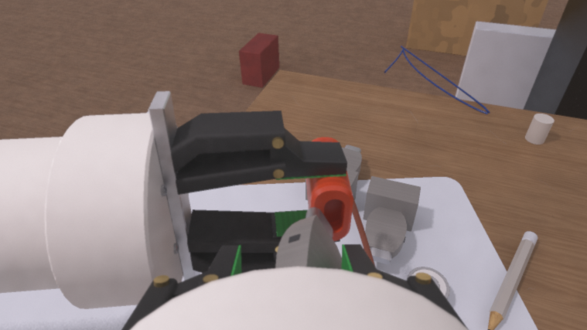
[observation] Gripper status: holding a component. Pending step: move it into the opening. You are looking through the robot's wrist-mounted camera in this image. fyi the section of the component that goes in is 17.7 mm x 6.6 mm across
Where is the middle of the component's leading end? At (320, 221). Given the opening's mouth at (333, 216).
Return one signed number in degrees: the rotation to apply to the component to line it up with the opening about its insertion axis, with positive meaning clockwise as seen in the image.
30
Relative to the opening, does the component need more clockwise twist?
Yes.
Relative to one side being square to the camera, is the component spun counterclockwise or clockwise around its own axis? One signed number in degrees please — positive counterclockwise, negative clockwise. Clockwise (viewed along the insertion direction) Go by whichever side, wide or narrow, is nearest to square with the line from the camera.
32
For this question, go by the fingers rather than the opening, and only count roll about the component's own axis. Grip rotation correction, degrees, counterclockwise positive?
-30°
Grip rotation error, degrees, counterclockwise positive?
+30°
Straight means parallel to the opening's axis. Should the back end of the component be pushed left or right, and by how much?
Right, 9°
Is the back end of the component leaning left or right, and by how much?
Left, 9°
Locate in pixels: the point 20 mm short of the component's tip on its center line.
(316, 255)
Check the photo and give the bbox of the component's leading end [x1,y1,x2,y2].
[307, 207, 332, 234]
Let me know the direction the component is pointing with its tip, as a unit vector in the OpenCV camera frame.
[0.14, -0.51, 0.85]
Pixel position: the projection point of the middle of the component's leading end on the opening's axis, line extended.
(334, 218)
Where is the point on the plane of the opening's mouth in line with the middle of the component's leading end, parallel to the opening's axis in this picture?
(319, 219)
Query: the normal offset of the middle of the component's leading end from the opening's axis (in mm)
6 mm
